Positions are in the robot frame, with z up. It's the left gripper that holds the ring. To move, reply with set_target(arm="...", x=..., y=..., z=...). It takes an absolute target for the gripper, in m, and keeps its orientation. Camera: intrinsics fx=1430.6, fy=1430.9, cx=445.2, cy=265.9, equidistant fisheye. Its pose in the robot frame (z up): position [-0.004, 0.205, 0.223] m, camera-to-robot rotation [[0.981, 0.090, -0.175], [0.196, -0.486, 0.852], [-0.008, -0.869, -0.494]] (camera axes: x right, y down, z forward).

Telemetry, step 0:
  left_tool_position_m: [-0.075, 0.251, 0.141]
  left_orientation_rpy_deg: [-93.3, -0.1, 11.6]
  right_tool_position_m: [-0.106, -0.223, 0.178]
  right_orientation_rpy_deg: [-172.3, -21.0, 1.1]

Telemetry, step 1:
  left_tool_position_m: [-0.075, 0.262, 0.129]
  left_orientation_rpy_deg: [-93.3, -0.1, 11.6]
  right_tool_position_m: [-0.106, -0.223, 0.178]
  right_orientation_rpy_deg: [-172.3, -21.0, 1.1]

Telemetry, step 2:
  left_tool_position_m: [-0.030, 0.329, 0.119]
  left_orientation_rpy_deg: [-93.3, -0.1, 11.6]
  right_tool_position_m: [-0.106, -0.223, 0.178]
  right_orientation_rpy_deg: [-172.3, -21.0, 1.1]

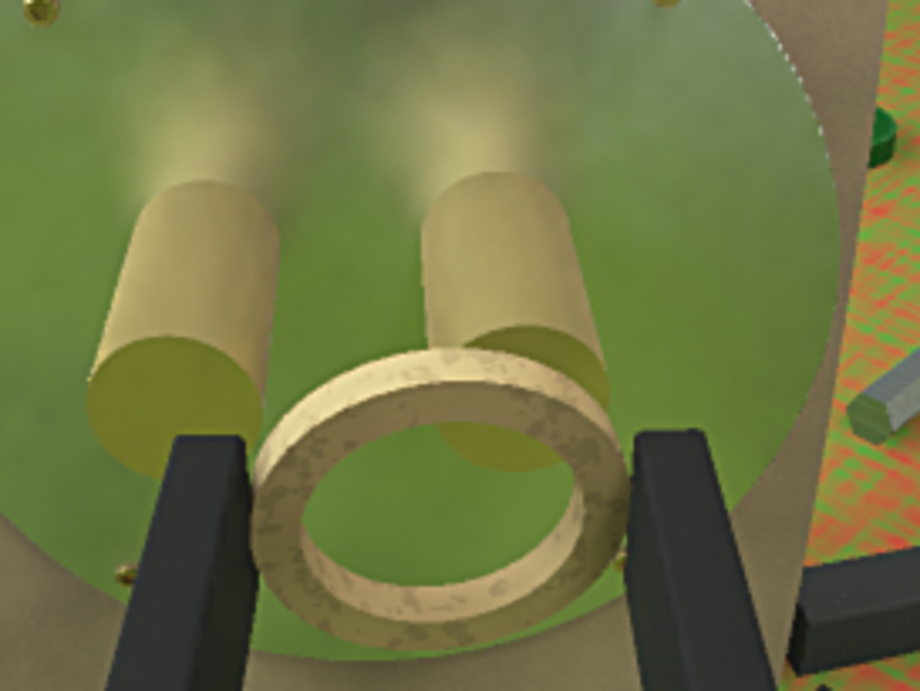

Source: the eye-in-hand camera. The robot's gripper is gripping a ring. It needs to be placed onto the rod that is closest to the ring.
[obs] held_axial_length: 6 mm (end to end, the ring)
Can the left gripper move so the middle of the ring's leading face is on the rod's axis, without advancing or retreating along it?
set_target(arm="left", x=-0.018, y=0.332, z=0.111)
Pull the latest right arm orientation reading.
[-172.3, -21.0, 1.1]
